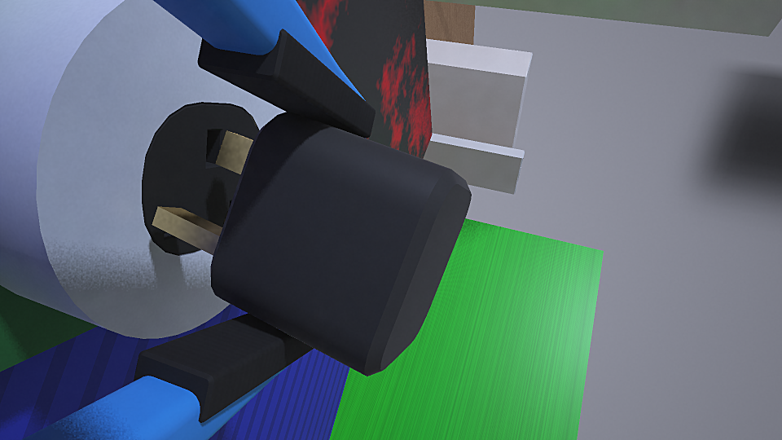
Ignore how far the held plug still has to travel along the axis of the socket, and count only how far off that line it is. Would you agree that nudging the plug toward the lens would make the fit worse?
Yes

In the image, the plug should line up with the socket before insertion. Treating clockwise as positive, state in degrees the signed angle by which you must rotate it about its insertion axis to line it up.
-13°

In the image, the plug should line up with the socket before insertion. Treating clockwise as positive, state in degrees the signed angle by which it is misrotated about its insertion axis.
+13°

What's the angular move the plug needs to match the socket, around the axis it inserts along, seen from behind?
13 degrees counterclockwise

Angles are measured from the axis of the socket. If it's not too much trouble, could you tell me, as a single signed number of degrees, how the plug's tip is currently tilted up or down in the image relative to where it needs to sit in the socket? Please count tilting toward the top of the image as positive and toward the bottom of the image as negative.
+8°
